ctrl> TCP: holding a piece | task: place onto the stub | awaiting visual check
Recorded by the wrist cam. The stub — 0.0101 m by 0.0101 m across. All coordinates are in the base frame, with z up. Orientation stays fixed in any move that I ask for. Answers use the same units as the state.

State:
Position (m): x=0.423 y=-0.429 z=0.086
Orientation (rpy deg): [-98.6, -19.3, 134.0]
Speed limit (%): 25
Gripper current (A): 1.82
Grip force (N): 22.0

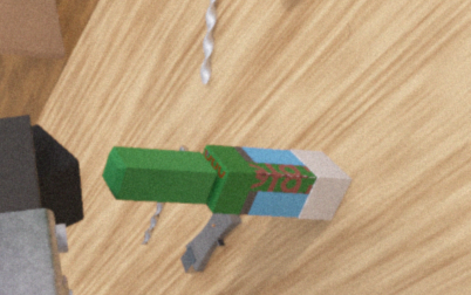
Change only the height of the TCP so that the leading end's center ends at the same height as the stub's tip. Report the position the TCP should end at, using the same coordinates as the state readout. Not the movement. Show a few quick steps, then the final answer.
Now at x=0.423 y=-0.429 z=0.086
Move by x=0.000 y=0.000 z=-0.016
x: 0.423 + 0.000 = 0.423
y: -0.429 + 0.000 = -0.429
z: 0.086 - 0.016 = 0.070
Final answer: x=0.423 y=-0.429 z=0.070
